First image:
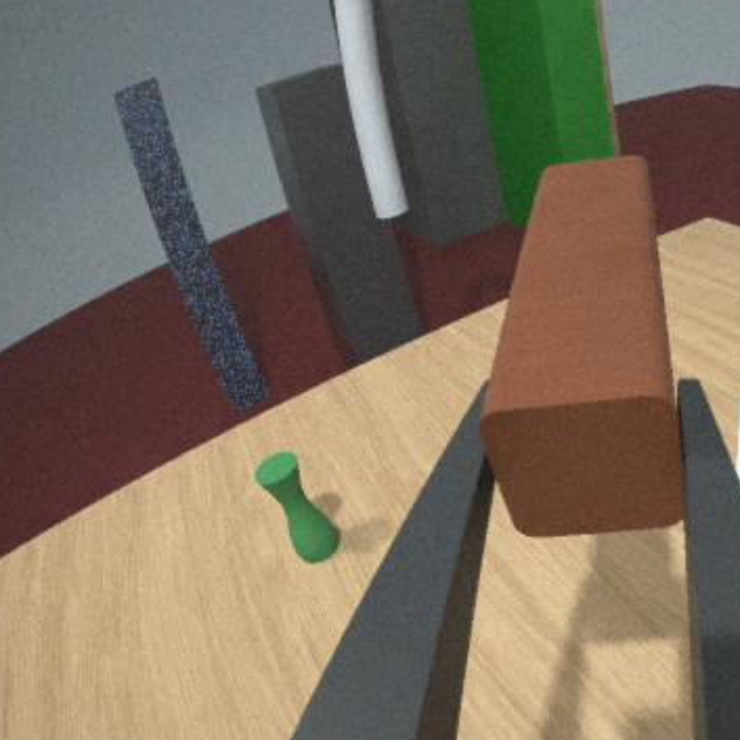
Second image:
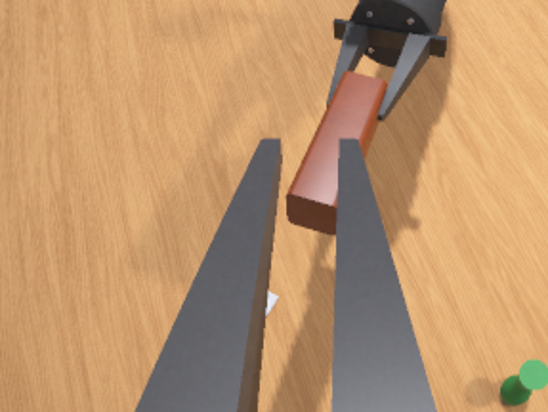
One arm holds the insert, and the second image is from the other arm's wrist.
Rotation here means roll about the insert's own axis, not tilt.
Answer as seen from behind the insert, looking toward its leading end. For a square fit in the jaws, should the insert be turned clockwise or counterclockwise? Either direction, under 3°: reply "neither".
clockwise
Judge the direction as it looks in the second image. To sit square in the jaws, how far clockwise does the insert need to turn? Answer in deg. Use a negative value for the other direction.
-6.2
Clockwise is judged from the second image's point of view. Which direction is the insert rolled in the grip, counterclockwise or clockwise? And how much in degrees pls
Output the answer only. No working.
clockwise, 6.2°
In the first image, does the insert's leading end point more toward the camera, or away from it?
away
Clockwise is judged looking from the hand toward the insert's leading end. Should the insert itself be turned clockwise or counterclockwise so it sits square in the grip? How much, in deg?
clockwise, 6.2°
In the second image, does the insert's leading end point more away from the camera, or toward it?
toward
